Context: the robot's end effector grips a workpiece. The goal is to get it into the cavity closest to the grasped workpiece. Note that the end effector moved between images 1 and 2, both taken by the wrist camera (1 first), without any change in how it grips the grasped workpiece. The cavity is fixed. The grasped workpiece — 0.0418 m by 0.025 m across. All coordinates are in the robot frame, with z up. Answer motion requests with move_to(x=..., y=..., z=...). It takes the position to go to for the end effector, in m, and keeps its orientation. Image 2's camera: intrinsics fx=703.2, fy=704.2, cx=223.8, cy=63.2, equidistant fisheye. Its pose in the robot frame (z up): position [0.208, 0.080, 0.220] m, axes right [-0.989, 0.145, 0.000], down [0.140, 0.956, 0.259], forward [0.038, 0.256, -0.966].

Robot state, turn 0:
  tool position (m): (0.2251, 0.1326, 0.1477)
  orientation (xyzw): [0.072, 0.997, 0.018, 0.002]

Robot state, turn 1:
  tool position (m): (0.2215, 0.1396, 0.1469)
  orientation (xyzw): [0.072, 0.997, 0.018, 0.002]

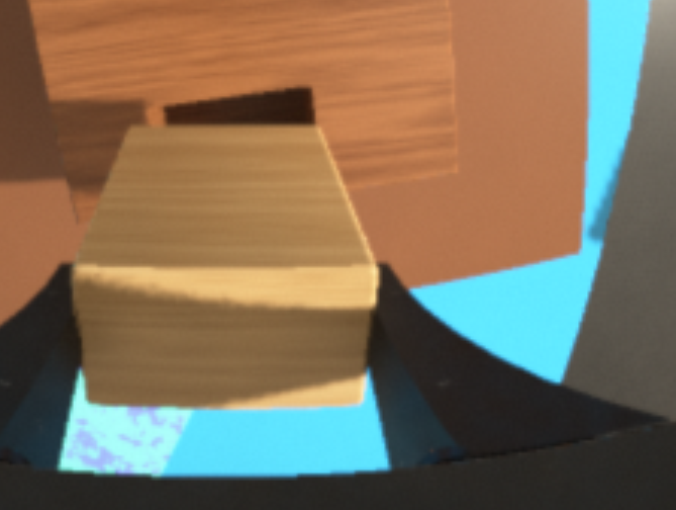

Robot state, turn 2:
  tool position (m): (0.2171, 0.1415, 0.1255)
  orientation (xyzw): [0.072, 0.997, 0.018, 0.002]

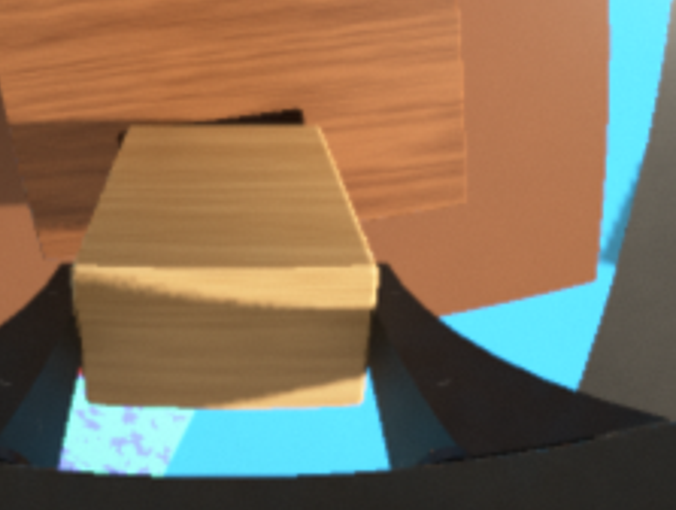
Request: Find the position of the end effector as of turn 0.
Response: (0.2251, 0.1326, 0.1477)
